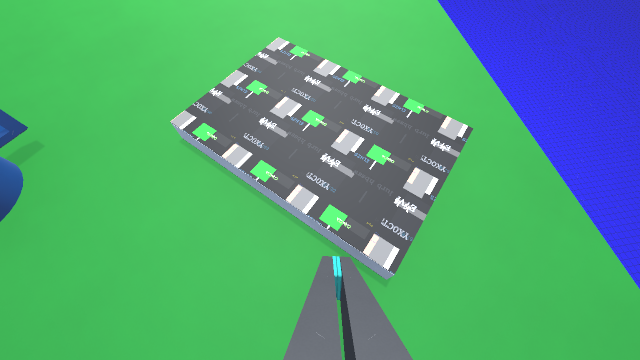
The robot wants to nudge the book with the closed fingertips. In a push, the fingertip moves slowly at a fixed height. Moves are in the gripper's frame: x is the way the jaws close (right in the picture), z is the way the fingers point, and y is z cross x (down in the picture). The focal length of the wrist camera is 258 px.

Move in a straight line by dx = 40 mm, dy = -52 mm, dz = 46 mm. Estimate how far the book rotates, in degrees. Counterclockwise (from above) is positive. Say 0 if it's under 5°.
27
